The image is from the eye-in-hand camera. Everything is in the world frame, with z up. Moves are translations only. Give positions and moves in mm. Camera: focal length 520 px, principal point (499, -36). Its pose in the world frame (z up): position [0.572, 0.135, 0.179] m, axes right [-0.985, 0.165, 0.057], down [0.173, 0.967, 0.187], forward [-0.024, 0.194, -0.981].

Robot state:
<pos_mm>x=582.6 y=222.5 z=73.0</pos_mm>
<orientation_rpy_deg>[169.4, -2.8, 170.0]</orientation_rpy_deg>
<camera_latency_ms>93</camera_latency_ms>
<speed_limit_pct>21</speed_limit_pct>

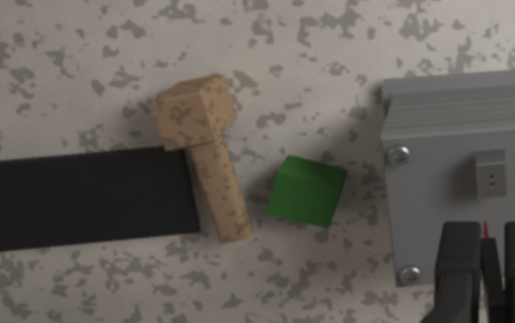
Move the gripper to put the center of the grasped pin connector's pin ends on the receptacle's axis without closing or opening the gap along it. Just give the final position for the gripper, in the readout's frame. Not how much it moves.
x=580.3 y=225.1 z=73.0
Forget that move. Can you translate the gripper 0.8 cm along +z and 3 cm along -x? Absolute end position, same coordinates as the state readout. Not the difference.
x=552.6 y=222.5 z=81.0
